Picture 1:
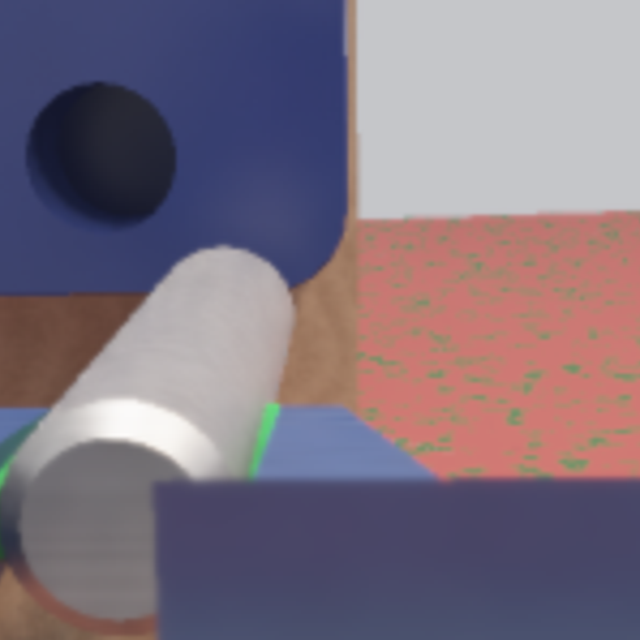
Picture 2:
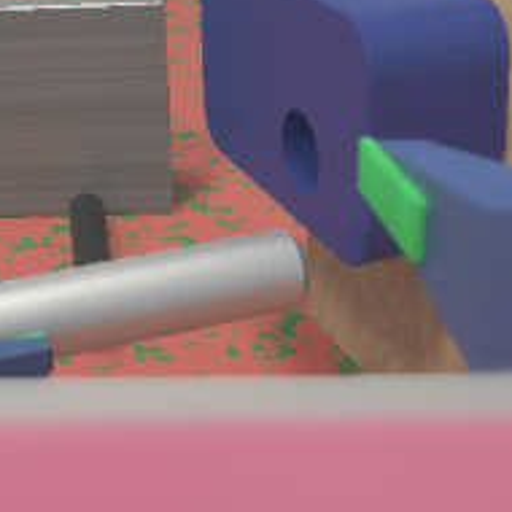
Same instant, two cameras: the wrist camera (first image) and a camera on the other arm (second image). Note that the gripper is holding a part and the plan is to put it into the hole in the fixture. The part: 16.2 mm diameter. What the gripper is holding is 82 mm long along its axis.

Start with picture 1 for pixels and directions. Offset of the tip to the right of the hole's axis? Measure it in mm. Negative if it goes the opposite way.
15.4
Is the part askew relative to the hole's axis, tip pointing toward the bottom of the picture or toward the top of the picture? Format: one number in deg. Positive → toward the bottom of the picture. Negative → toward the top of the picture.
0
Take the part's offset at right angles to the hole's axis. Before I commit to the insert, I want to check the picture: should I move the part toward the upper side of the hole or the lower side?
Move it toward the upper side in the picture.
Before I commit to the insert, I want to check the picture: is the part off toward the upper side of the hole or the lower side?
It's off toward the lower side in the picture.
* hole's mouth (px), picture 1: [101, 158]
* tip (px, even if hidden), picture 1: [226, 313]
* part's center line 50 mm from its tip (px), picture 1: [174, 413]
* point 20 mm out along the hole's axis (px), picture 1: [70, 170]
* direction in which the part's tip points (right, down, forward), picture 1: [0.00, -0.20, 0.98]
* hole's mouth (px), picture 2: [300, 152]
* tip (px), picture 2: [296, 266]
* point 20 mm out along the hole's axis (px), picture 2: [210, 167]
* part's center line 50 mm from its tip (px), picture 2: [53, 315]
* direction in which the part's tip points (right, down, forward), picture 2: [0.95, -0.15, 0.27]
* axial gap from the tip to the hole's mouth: 8.0 mm
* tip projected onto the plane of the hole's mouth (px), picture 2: [333, 259]
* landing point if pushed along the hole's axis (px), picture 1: [231, 303]
